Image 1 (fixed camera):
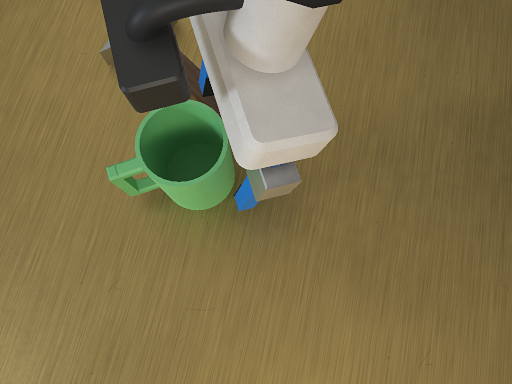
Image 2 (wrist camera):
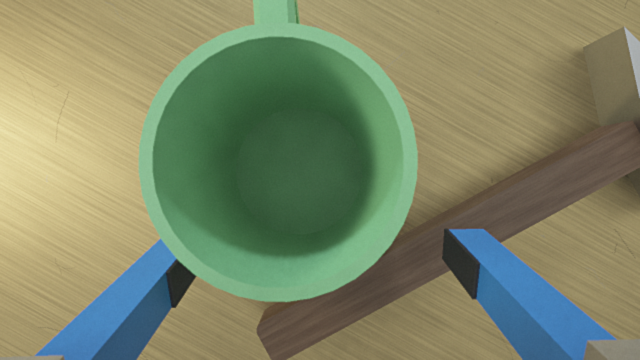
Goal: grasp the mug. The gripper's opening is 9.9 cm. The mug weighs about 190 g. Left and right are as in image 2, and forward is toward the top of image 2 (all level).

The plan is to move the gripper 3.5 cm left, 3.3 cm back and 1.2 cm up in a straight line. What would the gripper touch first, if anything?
Nothing
